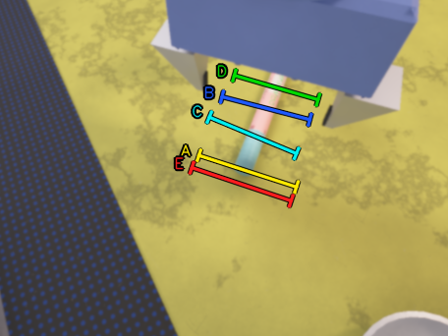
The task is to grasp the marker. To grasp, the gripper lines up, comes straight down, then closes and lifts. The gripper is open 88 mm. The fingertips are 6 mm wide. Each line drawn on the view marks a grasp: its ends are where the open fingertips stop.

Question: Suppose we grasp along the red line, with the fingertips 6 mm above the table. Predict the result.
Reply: The fingers miss it, and close on air.
